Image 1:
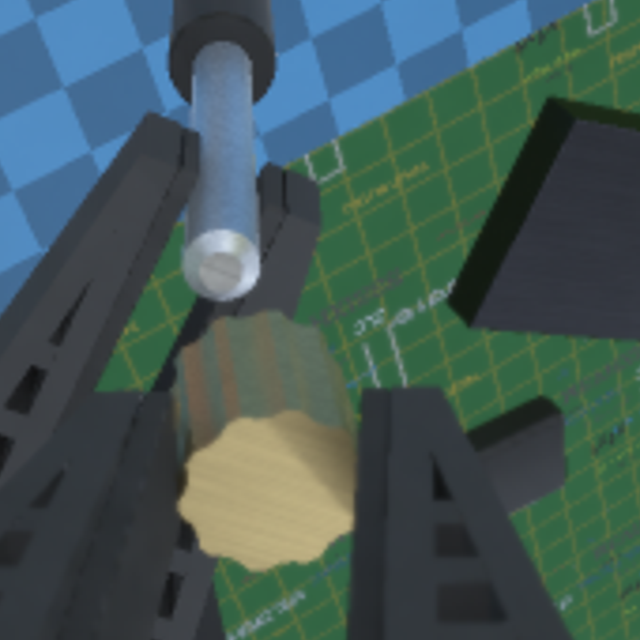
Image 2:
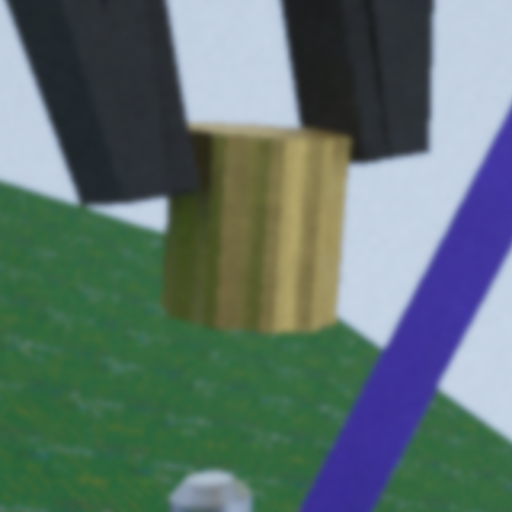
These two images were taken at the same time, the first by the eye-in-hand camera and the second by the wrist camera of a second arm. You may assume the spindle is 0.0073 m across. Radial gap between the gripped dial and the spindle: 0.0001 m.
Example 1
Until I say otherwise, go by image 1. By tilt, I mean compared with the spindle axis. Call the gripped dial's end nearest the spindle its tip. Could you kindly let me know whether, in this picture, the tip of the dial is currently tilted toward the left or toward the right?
The tip is tilted toward the left.

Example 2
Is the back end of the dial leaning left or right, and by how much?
Right, 4.6°

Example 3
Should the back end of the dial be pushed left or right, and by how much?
Left, 4.6°

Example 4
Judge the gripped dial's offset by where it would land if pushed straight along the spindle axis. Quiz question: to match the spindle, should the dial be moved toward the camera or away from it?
Toward it

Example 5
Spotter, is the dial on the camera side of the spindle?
No

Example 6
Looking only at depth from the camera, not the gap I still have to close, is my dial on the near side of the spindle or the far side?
It's on the far side.

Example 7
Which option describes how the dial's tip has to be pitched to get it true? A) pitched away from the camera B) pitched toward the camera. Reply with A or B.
A

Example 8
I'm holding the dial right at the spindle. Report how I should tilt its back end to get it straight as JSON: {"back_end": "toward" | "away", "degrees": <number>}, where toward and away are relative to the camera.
{"back_end": "toward", "degrees": 3.9}

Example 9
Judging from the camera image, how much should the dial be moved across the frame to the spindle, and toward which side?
2.9 mm toward the left
